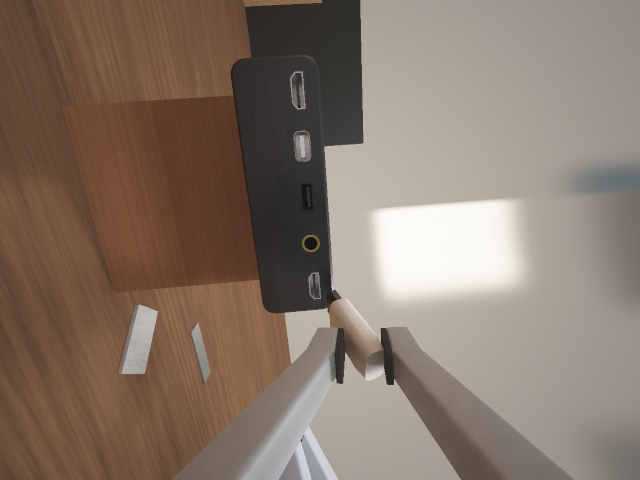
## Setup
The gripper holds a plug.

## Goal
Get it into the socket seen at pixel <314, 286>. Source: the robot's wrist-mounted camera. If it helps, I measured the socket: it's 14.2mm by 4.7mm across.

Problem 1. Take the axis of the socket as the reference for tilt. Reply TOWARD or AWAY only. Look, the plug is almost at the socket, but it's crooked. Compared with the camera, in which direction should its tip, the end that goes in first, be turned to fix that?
AWAY
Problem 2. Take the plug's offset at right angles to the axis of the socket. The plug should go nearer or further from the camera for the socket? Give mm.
Nearer, 4.5 mm.
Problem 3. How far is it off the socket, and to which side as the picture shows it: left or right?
7.6 mm to the right
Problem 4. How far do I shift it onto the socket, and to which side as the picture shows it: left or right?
7.6 mm to the left
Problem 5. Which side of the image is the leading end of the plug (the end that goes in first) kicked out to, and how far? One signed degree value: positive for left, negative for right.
18°
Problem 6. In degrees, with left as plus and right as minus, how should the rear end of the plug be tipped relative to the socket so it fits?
+18°
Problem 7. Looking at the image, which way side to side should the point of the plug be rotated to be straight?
Right
